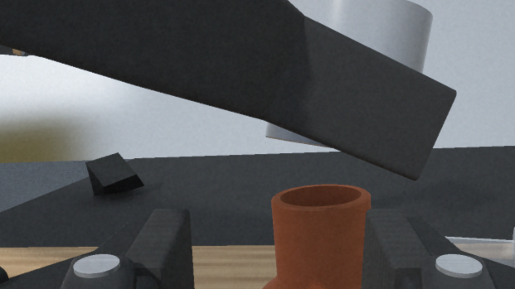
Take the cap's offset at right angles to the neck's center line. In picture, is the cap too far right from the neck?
Yes

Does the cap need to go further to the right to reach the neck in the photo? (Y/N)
N

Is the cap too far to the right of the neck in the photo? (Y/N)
Y

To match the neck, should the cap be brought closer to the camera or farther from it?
Farther

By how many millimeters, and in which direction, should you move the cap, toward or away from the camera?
18.6 mm away from the camera

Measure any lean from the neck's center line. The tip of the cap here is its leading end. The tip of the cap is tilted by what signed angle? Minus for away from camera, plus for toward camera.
+8°

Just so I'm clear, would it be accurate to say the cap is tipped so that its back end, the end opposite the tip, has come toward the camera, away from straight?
No

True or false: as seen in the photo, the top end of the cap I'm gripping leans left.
False

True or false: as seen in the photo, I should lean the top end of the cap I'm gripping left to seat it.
True
